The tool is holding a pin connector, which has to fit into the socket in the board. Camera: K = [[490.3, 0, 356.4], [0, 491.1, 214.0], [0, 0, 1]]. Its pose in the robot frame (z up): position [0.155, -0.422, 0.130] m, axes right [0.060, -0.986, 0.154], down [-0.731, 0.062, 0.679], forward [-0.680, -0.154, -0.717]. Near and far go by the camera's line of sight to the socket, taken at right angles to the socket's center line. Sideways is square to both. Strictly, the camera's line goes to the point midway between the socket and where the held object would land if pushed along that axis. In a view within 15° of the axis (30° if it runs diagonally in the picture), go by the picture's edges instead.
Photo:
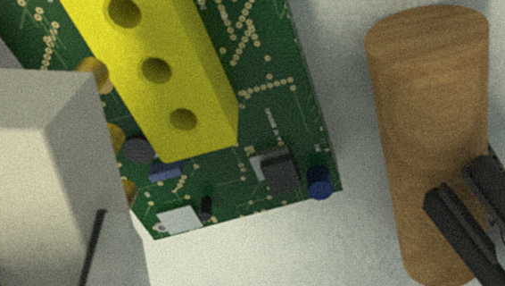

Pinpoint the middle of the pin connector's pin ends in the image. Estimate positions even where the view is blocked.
[111, 134]
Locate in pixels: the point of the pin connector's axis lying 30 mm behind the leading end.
[39, 246]
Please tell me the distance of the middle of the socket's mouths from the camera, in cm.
11.0 cm
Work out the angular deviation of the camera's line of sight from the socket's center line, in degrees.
29°
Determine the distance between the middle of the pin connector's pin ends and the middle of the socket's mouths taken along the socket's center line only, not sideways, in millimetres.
16.0 mm
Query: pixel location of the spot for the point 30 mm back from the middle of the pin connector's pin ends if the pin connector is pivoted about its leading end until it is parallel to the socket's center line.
[66, 258]
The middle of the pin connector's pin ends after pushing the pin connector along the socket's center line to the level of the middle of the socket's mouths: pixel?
[127, 90]
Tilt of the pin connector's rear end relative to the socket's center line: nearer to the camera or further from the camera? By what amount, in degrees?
nearer, 2°
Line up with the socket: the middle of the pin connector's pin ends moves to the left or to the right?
right
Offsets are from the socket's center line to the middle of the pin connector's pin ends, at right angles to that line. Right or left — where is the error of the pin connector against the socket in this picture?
Left
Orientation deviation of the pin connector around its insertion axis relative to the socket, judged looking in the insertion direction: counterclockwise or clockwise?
clockwise
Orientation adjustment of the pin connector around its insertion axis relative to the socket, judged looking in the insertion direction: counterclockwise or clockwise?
counterclockwise
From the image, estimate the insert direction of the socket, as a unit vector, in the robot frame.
[0.00, 0.00, -1.00]
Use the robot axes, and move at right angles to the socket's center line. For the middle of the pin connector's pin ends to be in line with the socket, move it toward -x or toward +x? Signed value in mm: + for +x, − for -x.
+3.9
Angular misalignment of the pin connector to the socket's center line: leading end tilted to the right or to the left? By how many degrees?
right, 6°
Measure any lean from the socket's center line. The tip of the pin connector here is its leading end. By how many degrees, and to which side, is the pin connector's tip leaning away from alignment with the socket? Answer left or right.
6 degrees, right
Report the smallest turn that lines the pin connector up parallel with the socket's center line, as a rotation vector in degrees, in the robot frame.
[5, -4, 0]
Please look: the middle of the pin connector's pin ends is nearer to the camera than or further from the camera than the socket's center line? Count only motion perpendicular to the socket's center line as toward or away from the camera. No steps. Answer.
further
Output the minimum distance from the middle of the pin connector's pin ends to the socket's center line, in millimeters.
7.5 mm
